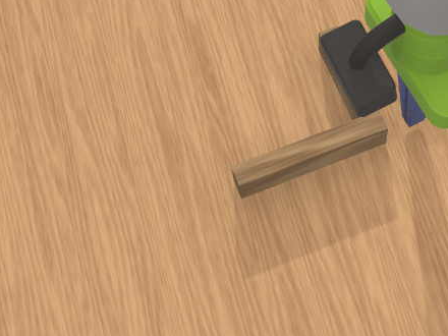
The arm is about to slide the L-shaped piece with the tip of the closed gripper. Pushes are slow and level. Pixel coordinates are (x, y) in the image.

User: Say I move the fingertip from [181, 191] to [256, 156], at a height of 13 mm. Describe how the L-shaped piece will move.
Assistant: It slides along with almost no turn.
